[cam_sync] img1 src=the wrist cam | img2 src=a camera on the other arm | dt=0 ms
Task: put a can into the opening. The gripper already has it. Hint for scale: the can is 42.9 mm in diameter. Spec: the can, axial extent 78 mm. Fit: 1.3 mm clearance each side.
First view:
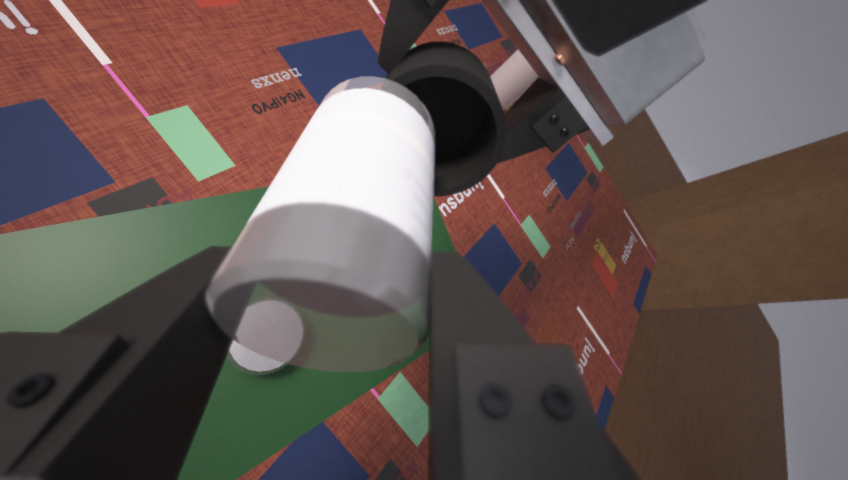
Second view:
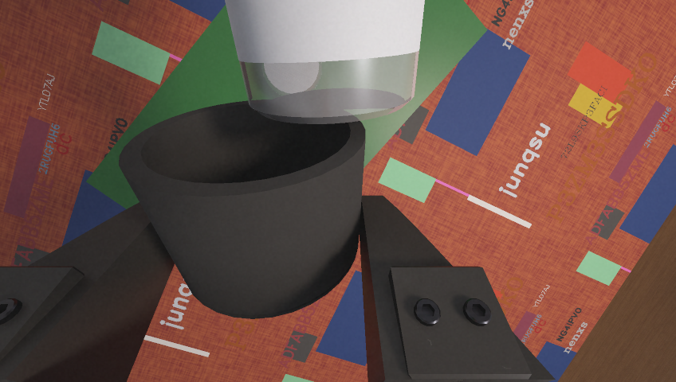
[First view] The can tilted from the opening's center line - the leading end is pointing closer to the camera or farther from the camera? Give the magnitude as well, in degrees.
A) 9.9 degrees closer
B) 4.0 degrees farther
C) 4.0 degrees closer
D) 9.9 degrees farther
C
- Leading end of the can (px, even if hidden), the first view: (377, 135)
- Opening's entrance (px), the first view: (436, 140)
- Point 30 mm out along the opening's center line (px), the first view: (435, 183)
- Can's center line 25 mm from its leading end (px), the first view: (365, 175)
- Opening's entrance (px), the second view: (254, 130)
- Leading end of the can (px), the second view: (331, 101)
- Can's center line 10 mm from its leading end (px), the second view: (329, 61)
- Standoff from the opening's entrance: 3.0 mm
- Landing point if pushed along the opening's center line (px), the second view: (332, 112)
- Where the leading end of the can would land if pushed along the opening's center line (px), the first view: (378, 131)
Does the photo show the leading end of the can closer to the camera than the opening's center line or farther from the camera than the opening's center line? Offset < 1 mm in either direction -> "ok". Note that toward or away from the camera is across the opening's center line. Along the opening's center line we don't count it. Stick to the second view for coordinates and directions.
Farther
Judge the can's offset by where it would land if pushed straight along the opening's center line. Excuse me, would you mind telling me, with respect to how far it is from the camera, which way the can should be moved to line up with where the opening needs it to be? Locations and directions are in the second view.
Nearer the camera
